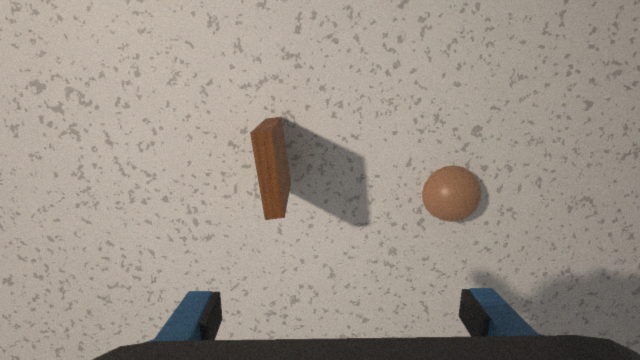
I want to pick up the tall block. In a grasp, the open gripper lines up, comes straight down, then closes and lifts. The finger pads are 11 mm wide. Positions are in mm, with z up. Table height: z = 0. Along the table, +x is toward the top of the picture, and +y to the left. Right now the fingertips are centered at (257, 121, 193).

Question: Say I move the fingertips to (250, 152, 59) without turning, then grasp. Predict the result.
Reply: It's held firmly, and lifts cleanly.

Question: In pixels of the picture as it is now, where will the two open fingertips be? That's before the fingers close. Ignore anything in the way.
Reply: (224, 196) and (339, 196)
